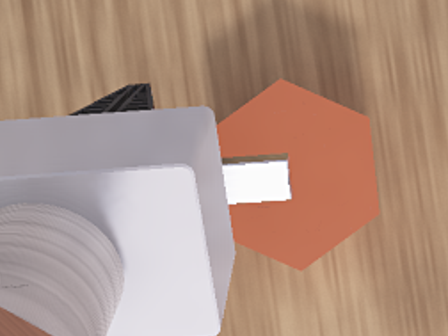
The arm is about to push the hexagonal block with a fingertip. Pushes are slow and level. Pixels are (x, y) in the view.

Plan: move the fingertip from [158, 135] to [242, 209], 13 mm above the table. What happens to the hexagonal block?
It slides, and turns counterclockwise by about 25° (seen from above).
